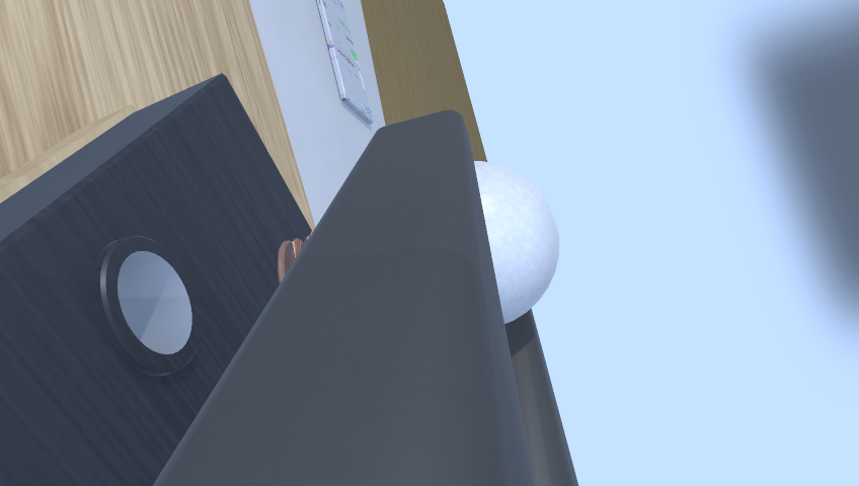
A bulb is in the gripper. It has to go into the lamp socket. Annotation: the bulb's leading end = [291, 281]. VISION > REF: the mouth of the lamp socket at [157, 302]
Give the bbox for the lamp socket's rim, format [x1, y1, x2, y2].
[117, 251, 192, 354]
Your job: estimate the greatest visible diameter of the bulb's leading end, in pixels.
82 px
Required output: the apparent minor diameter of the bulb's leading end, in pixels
25 px
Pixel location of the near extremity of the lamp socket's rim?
[122, 313]
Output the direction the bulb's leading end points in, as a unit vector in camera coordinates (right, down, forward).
[-0.98, 0.20, 0.10]
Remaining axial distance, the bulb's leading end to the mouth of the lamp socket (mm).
12.0 mm
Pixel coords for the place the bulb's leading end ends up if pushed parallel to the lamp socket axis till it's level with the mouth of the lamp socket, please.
[219, 307]
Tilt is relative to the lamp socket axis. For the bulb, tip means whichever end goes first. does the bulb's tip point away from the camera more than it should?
no
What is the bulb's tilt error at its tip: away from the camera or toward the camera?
The tip is off by 8° toward the camera.
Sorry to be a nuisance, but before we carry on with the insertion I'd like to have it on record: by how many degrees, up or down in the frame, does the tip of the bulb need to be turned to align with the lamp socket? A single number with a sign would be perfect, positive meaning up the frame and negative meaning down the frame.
-8°
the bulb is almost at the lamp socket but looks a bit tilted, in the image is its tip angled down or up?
its tip is angled up.
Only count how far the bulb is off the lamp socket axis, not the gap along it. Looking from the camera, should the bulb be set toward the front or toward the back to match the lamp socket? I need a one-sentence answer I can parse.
It should be set toward the front.
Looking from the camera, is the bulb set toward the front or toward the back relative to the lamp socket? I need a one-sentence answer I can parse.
It is set toward the back.
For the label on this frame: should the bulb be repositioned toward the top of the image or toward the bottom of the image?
Top
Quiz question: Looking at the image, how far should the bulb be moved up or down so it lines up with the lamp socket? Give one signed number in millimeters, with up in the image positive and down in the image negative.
+3.5 mm
